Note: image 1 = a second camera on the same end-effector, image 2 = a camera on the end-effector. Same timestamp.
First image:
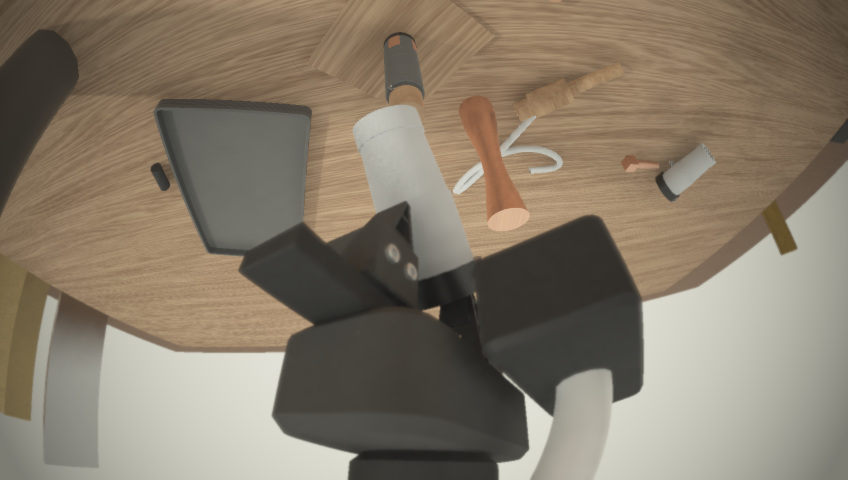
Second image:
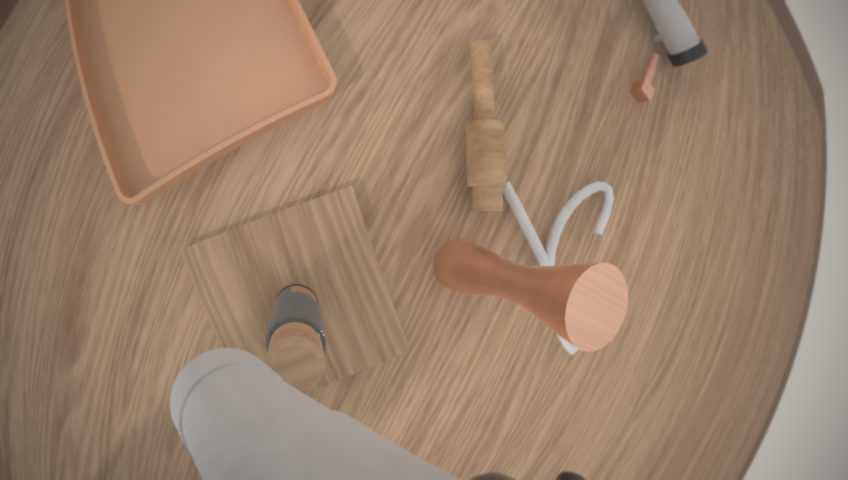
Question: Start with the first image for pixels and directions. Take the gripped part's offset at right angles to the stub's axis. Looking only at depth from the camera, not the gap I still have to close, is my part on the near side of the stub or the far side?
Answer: It's on the near side.

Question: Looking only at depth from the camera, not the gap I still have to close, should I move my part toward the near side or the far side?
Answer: Toward the far side.

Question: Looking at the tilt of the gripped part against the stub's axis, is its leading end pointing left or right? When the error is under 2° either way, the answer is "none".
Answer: Left

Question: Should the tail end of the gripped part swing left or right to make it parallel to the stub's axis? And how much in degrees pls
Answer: Left, 13°

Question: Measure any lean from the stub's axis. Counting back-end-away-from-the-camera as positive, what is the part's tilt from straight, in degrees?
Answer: 27 degrees
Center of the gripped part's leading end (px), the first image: (384, 121)
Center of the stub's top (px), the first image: (407, 118)
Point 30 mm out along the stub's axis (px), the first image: (413, 166)
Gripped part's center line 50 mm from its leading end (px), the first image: (425, 241)
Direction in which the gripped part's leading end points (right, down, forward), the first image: [-0.32, -0.95, 0.03]
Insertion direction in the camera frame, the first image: [-0.10, -0.87, 0.48]
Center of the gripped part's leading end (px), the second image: (224, 401)
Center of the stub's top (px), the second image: (295, 367)
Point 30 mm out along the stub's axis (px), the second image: (296, 424)
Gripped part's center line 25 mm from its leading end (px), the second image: (273, 459)
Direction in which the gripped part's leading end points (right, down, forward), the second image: [-0.74, -0.08, 0.66]
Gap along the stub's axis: 17.0 mm
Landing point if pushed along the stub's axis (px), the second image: (235, 372)
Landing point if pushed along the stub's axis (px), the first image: (383, 96)
